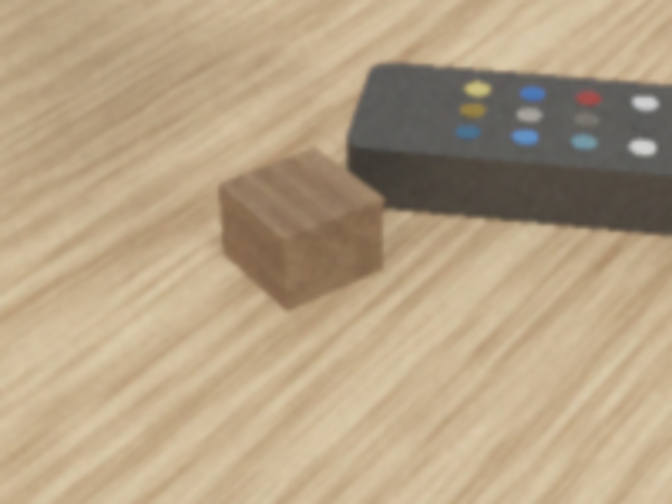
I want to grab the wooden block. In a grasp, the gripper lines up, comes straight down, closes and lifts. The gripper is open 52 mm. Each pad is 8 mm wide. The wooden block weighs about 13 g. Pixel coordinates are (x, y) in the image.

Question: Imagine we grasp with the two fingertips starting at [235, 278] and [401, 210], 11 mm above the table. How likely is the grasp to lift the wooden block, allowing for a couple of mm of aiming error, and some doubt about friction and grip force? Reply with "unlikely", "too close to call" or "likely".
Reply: likely
